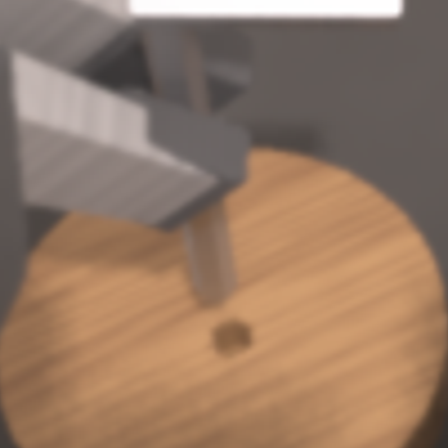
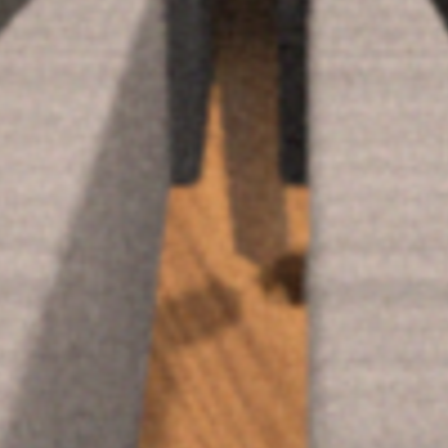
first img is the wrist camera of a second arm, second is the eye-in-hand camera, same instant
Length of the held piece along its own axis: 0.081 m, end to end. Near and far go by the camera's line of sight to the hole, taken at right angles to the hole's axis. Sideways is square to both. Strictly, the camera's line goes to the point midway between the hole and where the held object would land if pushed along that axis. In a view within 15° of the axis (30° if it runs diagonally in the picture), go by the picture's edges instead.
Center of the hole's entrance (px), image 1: (230, 336)
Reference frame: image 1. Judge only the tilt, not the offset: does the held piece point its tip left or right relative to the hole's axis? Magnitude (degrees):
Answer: 1.6° left
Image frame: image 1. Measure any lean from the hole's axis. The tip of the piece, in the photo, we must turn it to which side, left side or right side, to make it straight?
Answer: right
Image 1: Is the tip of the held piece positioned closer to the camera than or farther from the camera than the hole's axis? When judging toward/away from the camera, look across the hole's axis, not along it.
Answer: Farther
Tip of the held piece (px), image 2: (260, 240)
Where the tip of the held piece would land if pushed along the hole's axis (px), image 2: (280, 280)
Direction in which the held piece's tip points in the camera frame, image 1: [-0.02, 0.49, 0.87]
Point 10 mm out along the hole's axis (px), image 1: (221, 301)
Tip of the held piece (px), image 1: (216, 285)
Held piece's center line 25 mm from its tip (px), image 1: (202, 208)
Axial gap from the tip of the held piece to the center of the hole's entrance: 13 mm
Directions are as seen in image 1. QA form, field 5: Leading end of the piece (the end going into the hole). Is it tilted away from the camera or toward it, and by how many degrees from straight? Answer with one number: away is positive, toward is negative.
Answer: 8.3°
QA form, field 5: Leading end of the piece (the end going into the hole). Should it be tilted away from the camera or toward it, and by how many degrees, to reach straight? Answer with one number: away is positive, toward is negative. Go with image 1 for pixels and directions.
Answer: -8.3°
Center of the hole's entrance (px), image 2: (286, 277)
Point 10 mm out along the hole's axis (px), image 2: (272, 247)
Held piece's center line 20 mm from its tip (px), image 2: (255, 156)
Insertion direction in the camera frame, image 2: [0.13, 0.47, 0.87]
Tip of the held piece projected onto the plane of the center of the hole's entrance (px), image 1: (228, 332)
